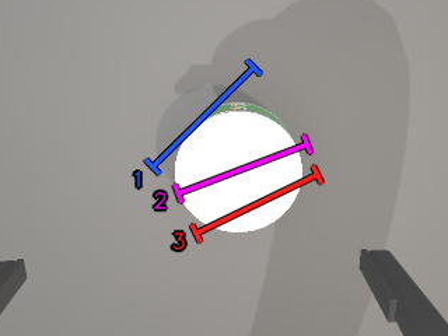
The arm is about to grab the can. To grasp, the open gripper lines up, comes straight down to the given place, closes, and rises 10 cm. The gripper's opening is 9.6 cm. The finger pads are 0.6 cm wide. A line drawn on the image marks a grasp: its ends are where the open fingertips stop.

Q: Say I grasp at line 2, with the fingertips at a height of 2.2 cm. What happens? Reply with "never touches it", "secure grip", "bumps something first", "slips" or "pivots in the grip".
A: secure grip
